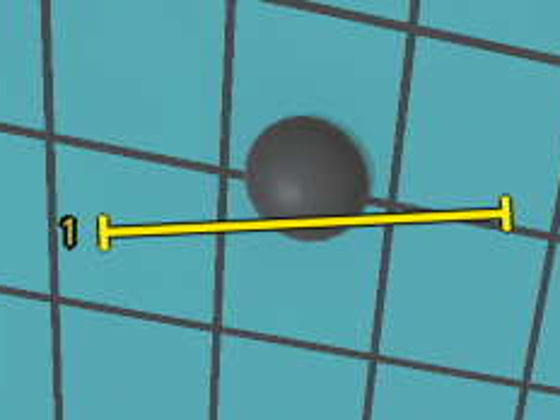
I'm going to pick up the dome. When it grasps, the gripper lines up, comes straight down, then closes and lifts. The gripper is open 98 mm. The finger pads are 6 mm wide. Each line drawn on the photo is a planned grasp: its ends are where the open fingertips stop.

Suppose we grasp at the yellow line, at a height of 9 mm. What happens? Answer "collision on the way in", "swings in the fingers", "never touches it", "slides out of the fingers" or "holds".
slides out of the fingers
